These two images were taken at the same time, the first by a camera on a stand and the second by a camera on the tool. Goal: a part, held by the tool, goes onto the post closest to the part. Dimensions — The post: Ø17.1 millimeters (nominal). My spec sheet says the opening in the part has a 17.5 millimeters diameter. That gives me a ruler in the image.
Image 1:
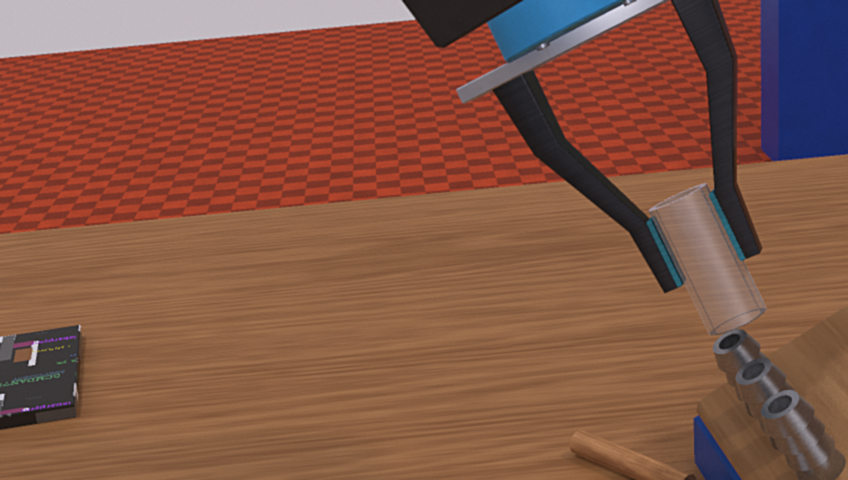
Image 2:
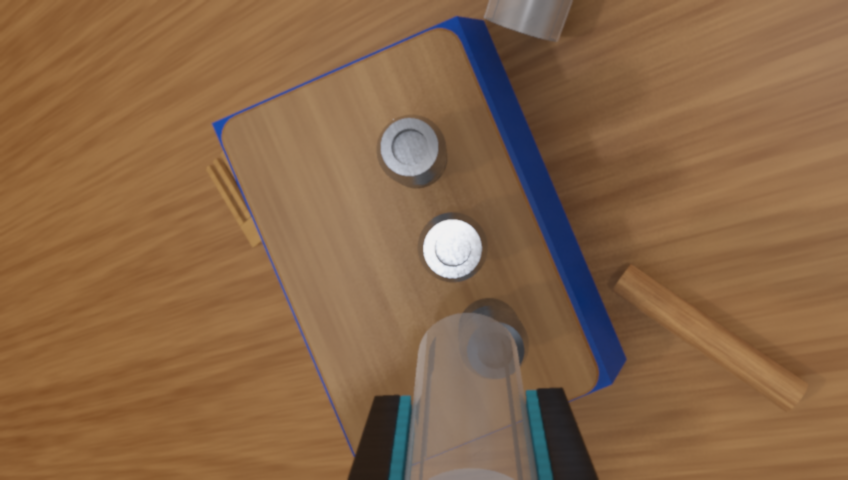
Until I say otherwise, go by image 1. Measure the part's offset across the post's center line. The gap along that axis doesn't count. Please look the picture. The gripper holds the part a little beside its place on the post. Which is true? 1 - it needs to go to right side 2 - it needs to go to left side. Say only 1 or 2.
2
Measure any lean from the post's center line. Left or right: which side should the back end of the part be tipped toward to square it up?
Left
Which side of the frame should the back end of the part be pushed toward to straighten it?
Left
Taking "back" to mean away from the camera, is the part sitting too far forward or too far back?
too far forward
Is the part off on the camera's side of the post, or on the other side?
the camera's side
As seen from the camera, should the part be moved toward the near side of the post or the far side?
far
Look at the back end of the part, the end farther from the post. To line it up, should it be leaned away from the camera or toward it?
Toward it
